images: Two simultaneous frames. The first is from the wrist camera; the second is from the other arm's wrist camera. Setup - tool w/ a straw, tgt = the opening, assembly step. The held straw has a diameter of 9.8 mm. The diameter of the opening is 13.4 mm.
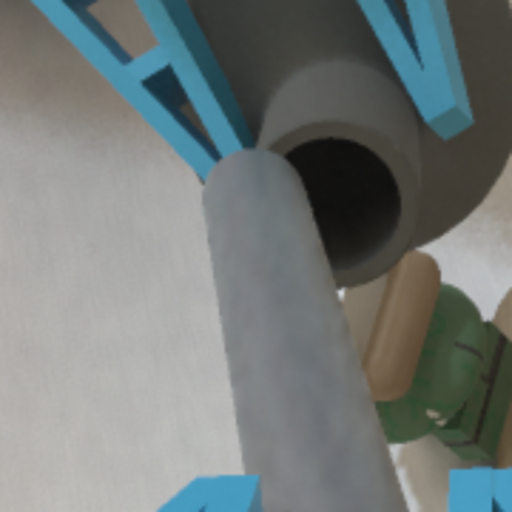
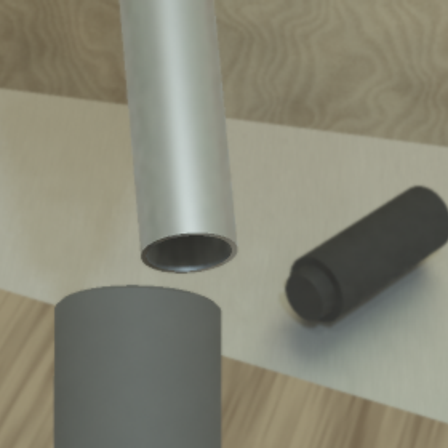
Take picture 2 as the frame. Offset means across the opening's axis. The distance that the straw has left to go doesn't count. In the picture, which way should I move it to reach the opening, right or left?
left
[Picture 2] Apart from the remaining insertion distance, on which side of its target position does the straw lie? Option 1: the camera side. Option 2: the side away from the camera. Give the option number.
1
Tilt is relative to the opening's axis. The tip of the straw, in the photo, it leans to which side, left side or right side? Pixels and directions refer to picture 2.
right
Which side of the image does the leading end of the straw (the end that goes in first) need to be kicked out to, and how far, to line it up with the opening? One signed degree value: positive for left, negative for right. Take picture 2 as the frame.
5°
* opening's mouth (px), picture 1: [332, 205]
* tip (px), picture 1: [253, 199]
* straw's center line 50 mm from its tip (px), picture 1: [295, 373]
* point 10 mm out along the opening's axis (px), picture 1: [329, 230]
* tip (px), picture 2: [189, 253]
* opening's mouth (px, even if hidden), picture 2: [138, 308]
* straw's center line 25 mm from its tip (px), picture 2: [168, 24]
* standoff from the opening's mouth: 4 mm
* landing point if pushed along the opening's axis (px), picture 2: [189, 294]
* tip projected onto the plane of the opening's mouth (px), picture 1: [256, 189]
